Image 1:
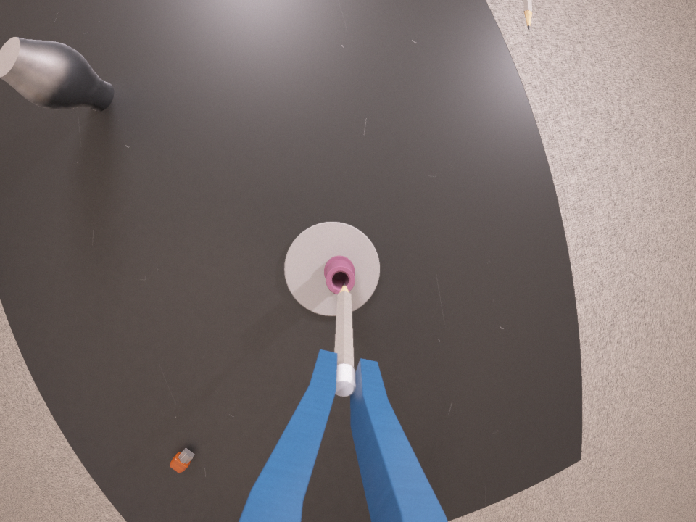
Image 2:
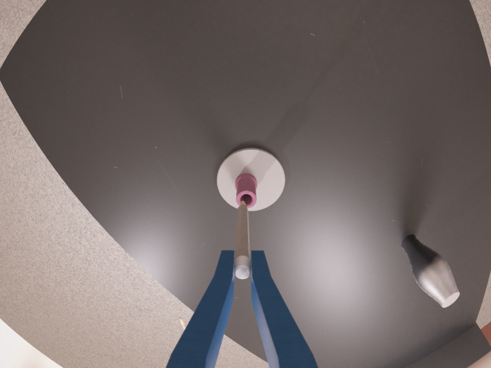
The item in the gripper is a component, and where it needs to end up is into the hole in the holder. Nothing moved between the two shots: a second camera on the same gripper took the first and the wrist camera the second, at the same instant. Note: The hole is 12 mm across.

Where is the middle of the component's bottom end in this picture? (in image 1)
(344, 284)
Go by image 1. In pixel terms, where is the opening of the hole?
(340, 280)
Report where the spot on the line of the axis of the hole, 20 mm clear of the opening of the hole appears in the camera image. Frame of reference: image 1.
(341, 287)
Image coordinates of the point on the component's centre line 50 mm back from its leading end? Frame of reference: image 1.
(344, 315)
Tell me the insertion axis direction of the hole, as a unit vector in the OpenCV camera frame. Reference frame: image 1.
[-0.05, -0.15, 0.99]
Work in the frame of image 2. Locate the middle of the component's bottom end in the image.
(243, 200)
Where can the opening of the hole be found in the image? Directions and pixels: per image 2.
(246, 199)
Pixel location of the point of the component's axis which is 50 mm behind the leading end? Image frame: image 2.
(242, 222)
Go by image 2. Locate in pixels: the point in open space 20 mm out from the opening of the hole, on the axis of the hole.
(246, 210)
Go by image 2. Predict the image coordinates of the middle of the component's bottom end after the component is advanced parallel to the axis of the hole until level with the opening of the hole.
(243, 198)
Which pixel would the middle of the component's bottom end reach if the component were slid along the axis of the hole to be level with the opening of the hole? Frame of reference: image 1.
(344, 283)
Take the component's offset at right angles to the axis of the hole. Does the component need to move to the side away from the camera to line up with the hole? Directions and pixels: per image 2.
Yes
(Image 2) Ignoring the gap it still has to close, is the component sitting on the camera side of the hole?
Yes
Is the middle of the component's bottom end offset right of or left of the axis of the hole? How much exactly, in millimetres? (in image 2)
Left, 3.2 mm
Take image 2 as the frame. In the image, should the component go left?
No
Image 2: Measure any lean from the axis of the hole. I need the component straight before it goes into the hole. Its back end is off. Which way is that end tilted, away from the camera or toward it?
Toward the camera.
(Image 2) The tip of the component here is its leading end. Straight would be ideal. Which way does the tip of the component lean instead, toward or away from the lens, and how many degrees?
Away from the lens, 8°
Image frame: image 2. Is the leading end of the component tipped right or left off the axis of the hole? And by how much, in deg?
0°
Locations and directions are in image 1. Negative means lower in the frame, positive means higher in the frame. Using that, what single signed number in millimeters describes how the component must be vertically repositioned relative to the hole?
+2.1 mm
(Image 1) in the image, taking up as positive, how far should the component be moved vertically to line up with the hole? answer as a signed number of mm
+2.1 mm
